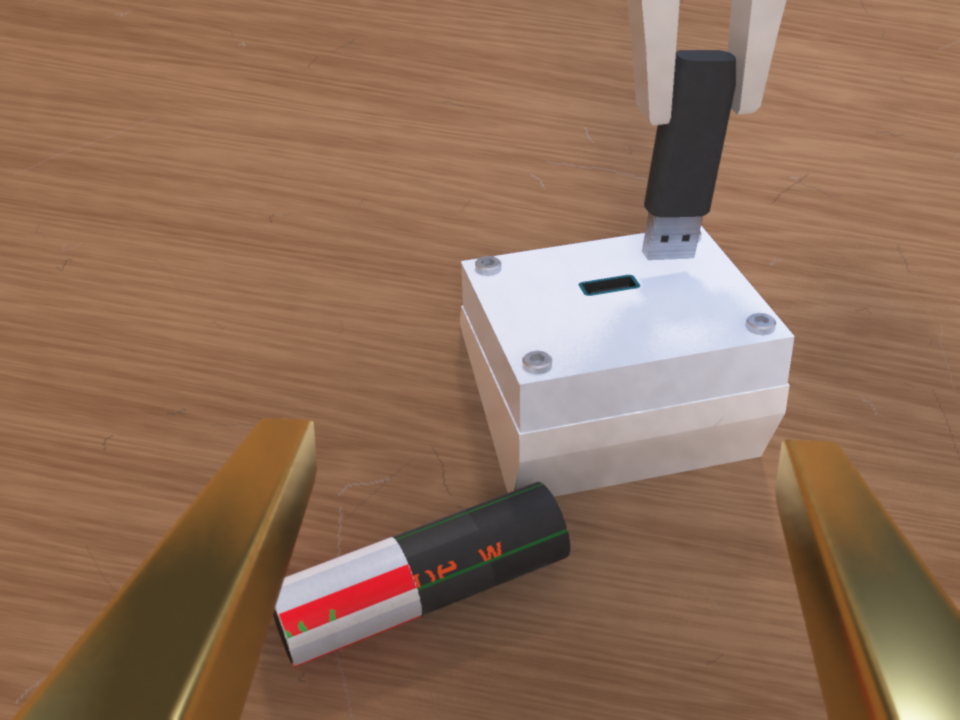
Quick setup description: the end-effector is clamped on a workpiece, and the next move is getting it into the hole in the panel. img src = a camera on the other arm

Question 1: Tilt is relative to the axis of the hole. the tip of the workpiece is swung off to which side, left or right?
left
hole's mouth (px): (609, 285)
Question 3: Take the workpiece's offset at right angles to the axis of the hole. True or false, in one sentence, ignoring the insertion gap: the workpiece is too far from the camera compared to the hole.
True, it is too far from the camera.
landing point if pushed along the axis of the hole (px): (666, 275)
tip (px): (667, 255)
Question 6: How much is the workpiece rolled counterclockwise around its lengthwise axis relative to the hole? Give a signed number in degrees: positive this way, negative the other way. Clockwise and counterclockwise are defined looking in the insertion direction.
-1
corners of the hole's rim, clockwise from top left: (581, 284), (630, 276), (637, 286), (587, 294)
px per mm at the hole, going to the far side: 2.2
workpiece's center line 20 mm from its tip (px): (682, 178)
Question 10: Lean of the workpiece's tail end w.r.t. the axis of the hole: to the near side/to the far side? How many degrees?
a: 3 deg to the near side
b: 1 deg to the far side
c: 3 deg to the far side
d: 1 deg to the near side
c
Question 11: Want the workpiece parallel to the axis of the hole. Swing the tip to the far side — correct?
yes
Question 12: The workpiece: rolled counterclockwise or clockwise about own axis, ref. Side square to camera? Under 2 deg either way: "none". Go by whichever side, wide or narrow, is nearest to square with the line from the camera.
counterclockwise
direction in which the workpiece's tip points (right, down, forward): [-0.08, 0.83, 0.55]
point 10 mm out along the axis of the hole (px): (610, 248)
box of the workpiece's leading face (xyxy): [641, 249, 694, 260]
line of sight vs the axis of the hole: 58 deg
